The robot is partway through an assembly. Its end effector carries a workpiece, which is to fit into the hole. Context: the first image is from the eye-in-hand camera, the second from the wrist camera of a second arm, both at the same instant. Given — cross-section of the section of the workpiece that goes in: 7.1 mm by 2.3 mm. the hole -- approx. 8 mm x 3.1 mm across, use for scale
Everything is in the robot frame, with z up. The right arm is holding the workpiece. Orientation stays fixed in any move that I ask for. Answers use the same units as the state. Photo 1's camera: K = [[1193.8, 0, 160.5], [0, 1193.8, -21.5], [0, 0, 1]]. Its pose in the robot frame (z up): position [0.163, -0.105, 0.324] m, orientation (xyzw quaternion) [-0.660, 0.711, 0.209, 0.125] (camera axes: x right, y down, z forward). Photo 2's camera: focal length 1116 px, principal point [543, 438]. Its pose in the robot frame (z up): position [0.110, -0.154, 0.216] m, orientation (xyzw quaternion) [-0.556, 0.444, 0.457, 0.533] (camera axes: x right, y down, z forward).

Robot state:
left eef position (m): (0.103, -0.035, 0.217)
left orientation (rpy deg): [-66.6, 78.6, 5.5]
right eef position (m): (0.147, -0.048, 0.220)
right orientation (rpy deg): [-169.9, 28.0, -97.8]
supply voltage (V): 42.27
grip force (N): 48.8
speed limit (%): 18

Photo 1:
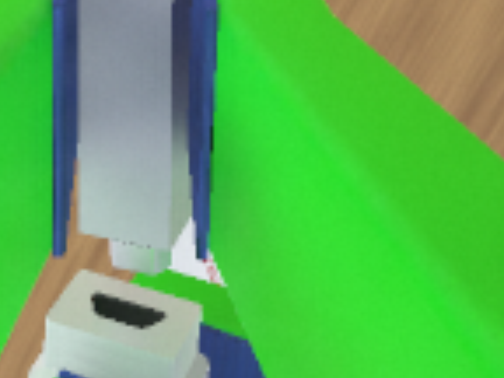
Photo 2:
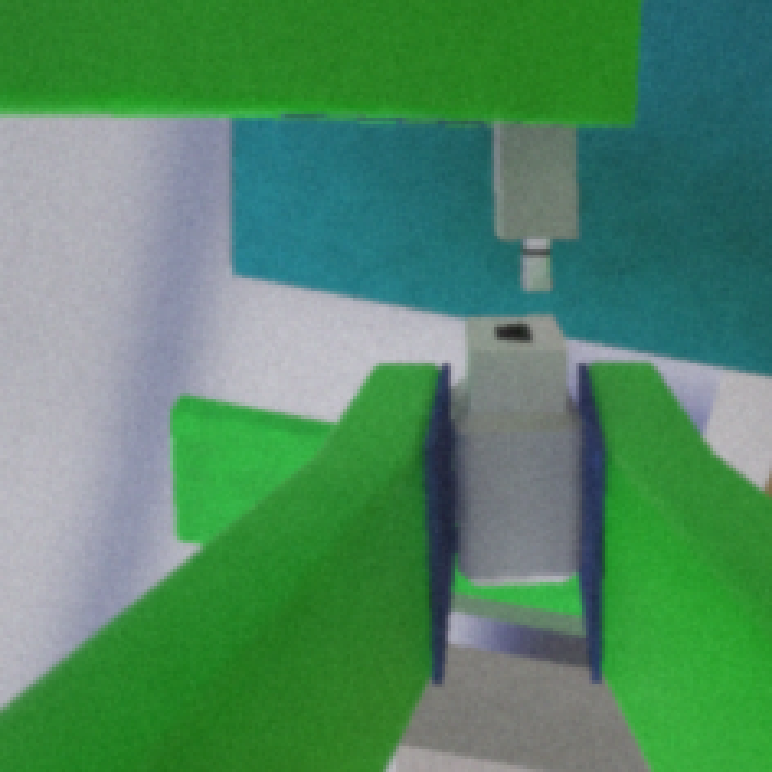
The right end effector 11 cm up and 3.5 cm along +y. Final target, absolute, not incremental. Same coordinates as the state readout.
(0.147, -0.013, 0.330)

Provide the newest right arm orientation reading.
[-169.9, 28.0, -97.8]

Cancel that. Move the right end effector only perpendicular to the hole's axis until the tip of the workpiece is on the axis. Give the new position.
(0.147, -0.048, 0.222)
